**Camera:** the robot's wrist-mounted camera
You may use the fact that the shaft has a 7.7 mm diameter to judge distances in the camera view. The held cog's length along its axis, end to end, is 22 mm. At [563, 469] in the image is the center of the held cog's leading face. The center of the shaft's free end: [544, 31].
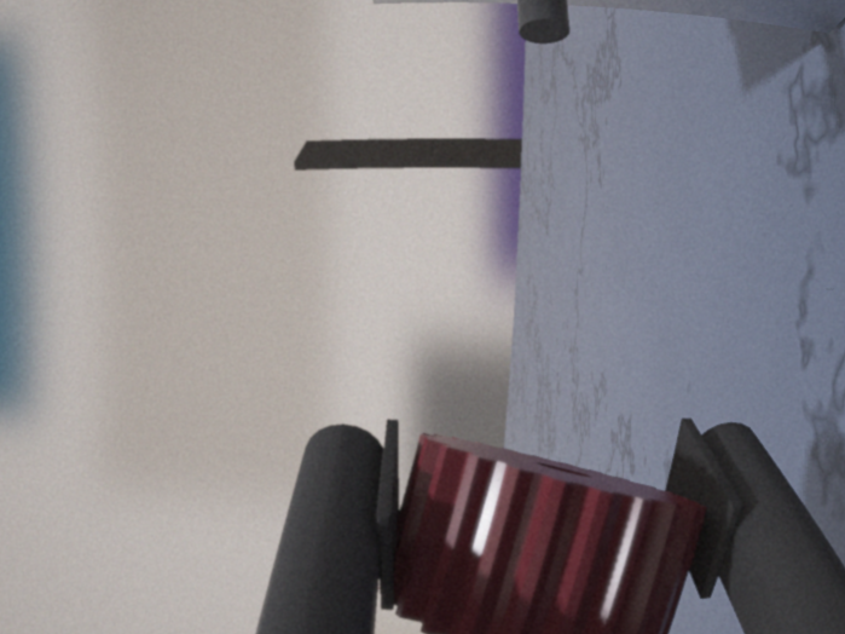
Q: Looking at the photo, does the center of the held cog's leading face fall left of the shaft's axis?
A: no
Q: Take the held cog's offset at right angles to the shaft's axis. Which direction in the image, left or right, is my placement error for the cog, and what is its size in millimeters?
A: Right, 1.2 mm
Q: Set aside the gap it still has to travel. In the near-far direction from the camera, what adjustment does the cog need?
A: Move it nearer the camera.
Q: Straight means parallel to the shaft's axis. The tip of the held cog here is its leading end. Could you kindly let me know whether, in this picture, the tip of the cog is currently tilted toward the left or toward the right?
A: The tip is tilted toward the right.
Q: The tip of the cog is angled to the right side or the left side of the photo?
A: It is angled to the right side.
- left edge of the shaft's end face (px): [518, 32]
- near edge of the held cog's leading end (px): [566, 480]
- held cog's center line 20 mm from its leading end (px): [524, 606]
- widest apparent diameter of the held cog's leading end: 264 px
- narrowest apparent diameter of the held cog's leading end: 17 px
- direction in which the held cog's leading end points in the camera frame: [0.26, -0.96, 0.09]
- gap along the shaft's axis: 63.2 mm
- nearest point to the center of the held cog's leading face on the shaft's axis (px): [554, 472]
